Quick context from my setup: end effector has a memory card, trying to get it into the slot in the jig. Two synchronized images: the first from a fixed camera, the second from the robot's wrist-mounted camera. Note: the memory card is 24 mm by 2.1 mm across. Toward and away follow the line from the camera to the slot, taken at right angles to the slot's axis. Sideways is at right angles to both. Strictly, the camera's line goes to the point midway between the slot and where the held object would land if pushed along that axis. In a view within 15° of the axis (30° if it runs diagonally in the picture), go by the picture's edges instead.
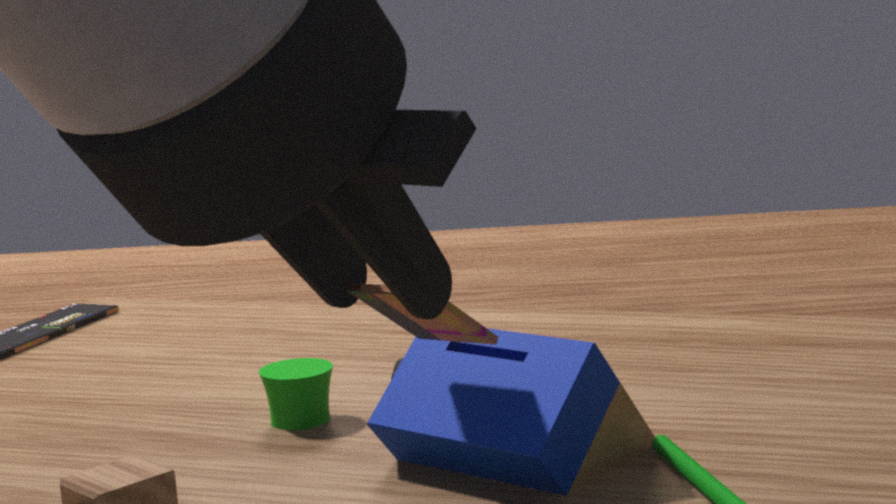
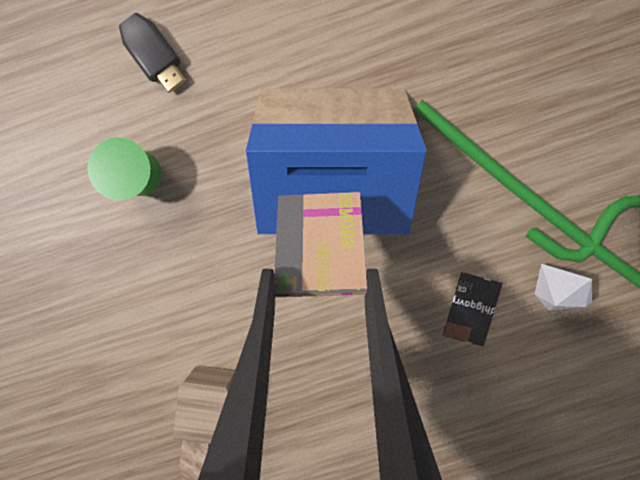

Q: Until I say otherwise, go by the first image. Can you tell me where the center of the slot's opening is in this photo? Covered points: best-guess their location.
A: (486, 351)
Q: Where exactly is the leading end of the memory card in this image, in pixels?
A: (458, 338)
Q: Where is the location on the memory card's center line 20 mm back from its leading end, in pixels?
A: (414, 308)
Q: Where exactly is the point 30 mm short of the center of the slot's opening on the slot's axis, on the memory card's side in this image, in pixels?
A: (433, 278)
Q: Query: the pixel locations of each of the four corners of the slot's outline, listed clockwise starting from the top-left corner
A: (450, 340), (528, 352), (523, 362), (445, 350)
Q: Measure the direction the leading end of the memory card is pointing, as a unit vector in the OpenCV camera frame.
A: [0.53, 0.40, 0.75]
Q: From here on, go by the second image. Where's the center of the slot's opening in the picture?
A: (327, 171)
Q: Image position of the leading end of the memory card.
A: (319, 195)
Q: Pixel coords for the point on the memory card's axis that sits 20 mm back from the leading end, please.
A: (319, 254)
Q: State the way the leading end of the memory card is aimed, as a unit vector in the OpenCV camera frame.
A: [-0.01, -0.85, 0.53]
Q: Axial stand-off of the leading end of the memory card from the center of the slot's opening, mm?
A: 9 mm
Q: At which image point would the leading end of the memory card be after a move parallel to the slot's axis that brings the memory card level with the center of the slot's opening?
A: (319, 178)
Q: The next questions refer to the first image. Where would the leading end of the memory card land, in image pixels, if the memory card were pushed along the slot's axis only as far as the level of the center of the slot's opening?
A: (473, 358)
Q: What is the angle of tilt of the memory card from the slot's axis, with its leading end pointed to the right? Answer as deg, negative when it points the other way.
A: 12
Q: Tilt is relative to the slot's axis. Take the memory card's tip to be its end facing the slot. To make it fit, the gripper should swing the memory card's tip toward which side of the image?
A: Left
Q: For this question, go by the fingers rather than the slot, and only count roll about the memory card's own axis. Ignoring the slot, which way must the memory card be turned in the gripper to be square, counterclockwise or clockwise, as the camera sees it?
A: It must be turned clockwise in the gripper.
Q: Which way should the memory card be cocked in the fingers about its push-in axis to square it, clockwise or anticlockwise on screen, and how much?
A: clockwise, 3°
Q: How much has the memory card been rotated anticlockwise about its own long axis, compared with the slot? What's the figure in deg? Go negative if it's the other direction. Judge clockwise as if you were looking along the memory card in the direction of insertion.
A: 3
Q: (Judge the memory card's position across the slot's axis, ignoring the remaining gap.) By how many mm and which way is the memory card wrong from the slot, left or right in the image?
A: 4 mm left
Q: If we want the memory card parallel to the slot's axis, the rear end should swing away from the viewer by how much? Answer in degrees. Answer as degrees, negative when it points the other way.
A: 9
